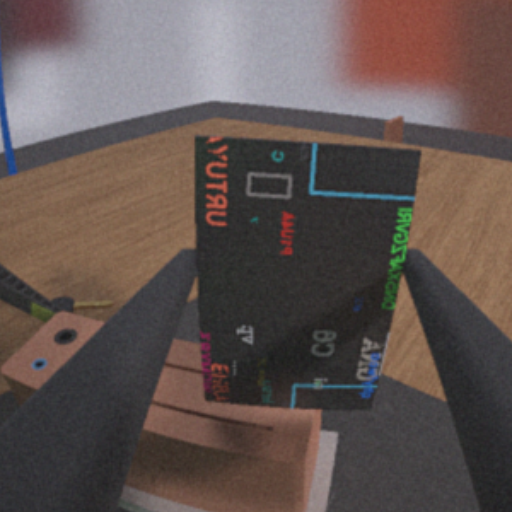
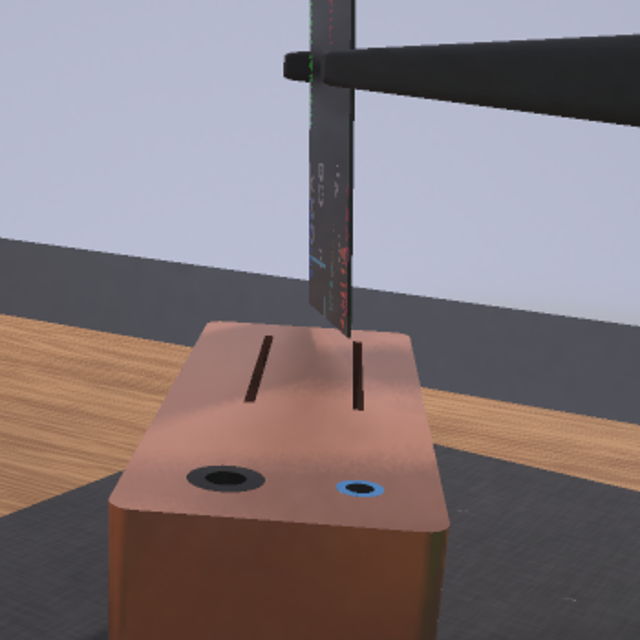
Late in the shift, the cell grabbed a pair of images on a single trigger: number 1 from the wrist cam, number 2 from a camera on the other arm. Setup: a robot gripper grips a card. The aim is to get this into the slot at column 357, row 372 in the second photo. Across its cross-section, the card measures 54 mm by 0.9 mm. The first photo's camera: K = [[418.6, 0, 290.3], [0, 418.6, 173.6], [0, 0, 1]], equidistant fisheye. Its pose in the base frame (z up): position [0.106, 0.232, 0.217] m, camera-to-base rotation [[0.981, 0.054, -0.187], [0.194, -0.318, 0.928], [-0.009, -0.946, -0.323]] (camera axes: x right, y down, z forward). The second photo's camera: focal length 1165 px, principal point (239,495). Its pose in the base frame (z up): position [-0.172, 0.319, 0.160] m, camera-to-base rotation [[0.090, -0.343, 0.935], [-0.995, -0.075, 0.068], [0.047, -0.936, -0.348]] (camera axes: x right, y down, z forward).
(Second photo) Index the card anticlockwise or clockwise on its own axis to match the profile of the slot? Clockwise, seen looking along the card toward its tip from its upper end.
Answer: Clockwise
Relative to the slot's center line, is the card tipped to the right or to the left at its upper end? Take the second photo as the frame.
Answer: Left
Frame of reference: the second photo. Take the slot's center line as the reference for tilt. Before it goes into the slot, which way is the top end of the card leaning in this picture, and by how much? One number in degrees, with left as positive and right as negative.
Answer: 4°
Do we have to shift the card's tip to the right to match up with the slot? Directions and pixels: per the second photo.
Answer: Yes
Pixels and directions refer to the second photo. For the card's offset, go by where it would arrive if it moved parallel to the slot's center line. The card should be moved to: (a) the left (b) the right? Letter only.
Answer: b
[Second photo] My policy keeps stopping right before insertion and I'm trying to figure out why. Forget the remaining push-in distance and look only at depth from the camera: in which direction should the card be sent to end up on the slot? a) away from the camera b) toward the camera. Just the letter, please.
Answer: b
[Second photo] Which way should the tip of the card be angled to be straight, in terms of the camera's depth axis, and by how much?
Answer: Away from the camera, 3°
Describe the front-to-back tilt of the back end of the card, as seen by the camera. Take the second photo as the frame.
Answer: Leaning away from the camera
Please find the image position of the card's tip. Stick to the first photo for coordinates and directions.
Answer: (288,408)
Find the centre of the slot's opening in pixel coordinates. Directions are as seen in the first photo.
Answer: (192,412)
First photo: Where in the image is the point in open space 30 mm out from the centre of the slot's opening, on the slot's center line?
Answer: (177,349)
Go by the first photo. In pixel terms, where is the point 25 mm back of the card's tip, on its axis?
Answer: (292,351)
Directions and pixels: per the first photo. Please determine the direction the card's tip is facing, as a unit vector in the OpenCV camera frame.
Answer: [-0.06, 0.96, 0.27]
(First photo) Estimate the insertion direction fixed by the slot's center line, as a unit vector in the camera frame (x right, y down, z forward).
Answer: [0.01, 0.95, 0.32]
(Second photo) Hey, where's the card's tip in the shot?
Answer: (328,319)
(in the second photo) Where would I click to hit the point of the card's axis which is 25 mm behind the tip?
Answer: (328,203)
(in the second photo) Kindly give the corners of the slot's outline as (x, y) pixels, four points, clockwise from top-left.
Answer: (352,341), (361,342), (364,410), (352,409)
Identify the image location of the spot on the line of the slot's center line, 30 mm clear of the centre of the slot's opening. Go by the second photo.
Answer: (370,218)
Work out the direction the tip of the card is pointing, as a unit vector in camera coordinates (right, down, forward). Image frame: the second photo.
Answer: [0.01, 0.96, 0.29]
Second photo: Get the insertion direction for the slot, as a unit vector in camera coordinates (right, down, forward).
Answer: [-0.05, 0.94, 0.35]
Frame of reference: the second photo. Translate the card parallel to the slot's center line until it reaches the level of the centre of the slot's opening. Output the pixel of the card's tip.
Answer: (326,336)
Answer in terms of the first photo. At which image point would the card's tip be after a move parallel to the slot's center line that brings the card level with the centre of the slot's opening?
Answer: (288,415)
